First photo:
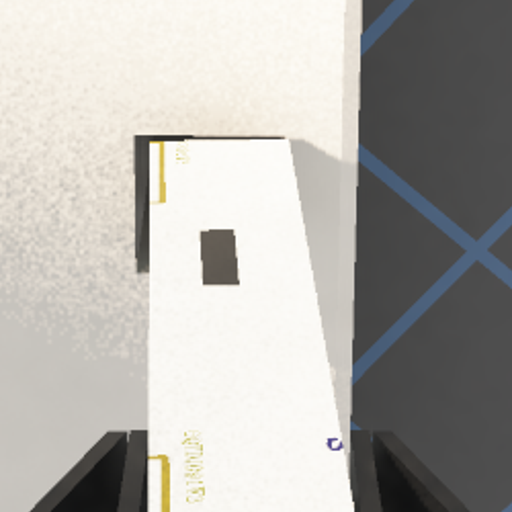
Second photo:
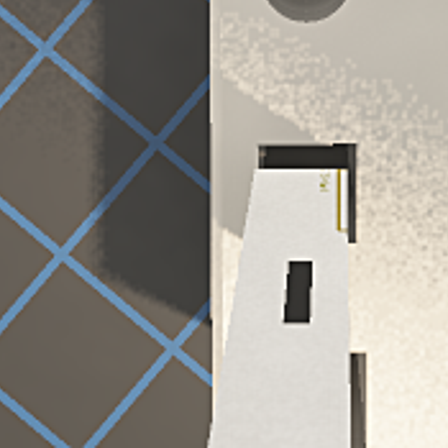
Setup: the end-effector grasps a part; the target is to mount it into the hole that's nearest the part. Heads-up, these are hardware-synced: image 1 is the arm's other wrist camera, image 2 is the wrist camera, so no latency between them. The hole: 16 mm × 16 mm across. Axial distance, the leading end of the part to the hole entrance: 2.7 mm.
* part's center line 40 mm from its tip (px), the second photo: [288, 402]
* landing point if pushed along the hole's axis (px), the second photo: [301, 203]
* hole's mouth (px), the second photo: [307, 193]
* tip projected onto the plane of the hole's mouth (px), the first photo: [219, 192]
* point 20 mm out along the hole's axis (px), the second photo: [309, 269]
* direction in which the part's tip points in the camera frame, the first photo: [-0.04, -0.33, 0.94]
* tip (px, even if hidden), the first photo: [219, 202]
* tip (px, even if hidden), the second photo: [301, 212]
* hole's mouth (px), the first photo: [209, 205]

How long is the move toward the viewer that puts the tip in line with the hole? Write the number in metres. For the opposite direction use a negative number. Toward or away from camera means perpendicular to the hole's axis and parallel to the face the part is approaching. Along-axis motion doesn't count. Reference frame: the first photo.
-0.002

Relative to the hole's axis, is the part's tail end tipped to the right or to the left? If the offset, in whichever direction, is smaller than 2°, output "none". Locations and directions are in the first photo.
right

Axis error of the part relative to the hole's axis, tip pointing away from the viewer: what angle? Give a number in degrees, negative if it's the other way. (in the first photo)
0

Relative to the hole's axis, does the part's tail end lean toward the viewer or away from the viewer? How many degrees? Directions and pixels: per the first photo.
0°
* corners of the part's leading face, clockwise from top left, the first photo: [155, 144], [282, 142], [281, 258], [157, 261]
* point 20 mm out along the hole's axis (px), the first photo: [206, 283]
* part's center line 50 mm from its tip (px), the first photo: [237, 430]

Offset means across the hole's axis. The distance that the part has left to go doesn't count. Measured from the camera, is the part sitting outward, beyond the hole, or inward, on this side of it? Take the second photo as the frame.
Outward
